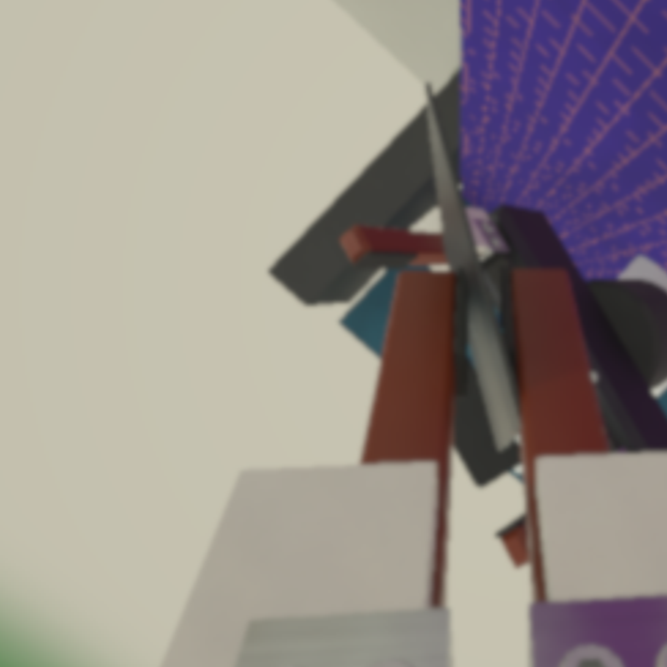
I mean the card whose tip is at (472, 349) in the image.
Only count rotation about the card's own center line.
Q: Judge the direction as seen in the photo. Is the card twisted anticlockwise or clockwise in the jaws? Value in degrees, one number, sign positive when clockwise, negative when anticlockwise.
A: -14
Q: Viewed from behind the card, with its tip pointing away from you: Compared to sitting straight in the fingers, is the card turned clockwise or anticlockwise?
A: Anticlockwise
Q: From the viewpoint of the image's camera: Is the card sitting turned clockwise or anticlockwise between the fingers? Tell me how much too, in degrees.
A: Anticlockwise, 14°
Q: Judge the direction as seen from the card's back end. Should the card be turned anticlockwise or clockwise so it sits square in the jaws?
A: Clockwise
